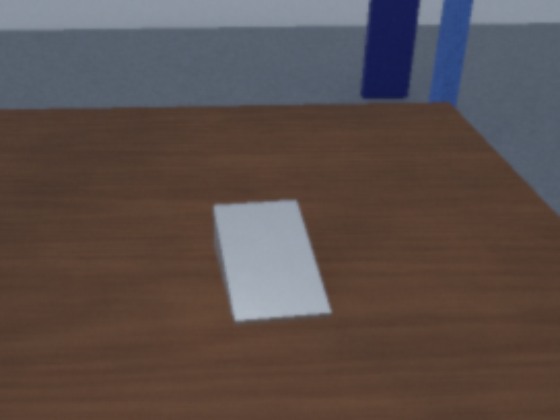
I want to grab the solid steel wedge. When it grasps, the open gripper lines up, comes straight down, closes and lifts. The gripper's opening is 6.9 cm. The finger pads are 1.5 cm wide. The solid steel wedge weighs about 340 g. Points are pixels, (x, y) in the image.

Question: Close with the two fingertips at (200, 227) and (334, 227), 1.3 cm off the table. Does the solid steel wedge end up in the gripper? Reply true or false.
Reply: true
